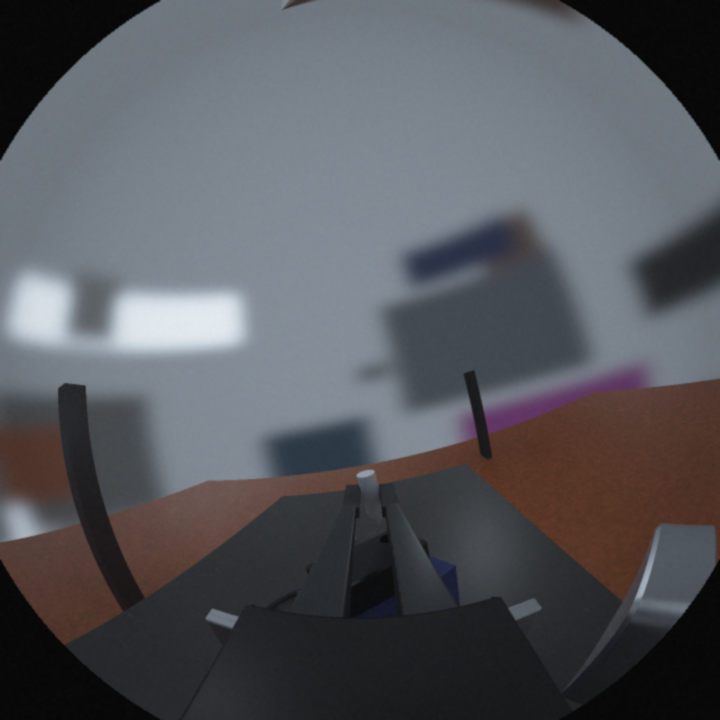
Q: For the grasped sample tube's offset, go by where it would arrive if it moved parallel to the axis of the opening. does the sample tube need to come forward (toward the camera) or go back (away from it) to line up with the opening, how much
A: forward, 12.4 mm

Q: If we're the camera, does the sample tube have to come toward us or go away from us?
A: toward us

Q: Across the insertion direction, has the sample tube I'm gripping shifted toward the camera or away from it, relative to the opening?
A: It has shifted away from the camera.

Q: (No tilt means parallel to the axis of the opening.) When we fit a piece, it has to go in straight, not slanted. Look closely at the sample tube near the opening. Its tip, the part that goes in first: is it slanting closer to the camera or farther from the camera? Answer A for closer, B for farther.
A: B

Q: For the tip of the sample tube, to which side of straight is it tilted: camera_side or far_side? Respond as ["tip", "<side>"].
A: ["tip", "far_side"]

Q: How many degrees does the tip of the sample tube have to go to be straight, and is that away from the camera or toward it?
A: 5°, toward the camera

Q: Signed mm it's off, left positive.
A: 4.2 mm
